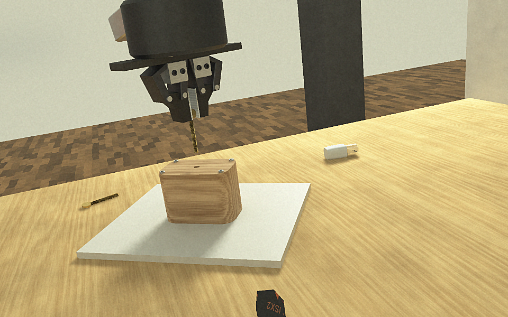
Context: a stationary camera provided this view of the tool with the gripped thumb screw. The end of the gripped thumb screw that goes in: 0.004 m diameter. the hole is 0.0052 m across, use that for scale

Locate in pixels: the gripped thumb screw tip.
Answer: (196, 152)
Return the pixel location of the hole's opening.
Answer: (196, 166)
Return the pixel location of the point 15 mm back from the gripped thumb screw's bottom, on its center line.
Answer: (193, 136)
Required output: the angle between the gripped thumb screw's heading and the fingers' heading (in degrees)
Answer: 0
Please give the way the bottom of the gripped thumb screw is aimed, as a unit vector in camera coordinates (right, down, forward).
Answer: [0.12, 0.94, 0.31]
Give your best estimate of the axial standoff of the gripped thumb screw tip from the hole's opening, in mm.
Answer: 11.9
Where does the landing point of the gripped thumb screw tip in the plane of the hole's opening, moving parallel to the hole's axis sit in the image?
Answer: (198, 164)
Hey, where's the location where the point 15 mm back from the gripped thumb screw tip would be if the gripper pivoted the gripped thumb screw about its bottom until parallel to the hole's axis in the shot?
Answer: (193, 136)
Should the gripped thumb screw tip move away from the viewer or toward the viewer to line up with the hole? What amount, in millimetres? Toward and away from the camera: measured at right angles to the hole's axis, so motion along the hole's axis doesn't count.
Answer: Unclear from this view: somewhere between 10.0 mm toward and 2.0 mm away. I'd look again from closer, or from another side.
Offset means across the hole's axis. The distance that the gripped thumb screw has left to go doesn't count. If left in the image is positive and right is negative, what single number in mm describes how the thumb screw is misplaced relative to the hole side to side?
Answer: -1.9 mm
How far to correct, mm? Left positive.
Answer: 1.9 mm
